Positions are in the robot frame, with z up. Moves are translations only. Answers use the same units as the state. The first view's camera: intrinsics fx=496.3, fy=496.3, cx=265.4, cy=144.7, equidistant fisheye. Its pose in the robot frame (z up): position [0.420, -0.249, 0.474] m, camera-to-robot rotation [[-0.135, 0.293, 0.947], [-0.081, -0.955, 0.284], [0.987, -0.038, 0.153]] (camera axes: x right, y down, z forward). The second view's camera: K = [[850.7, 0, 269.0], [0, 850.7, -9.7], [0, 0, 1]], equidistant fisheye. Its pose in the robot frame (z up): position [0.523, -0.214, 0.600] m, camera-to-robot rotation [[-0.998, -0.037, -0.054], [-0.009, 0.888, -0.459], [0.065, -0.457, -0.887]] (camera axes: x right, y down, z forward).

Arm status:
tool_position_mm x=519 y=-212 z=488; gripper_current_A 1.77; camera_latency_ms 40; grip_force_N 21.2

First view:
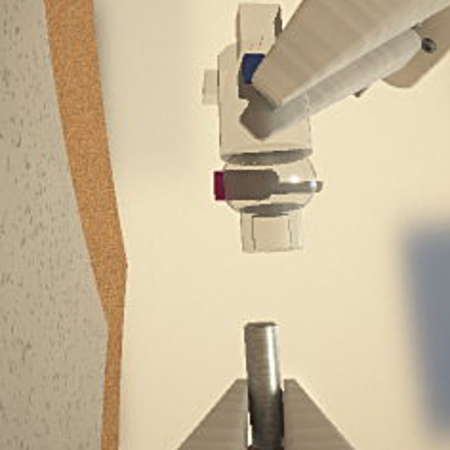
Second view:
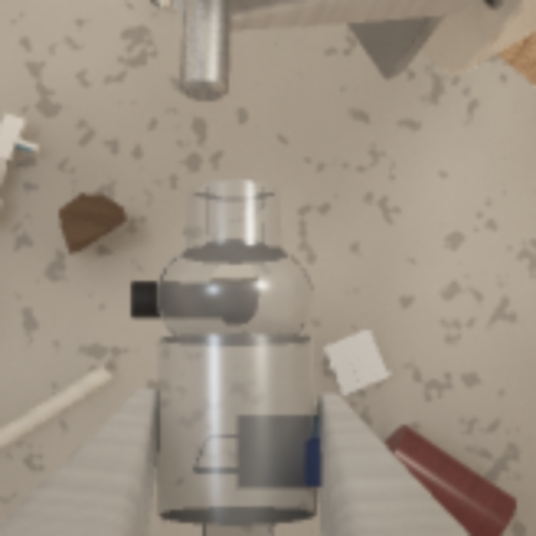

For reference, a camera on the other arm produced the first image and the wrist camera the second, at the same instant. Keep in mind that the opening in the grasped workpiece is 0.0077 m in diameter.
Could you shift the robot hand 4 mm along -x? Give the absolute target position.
x=515 y=-212 z=488
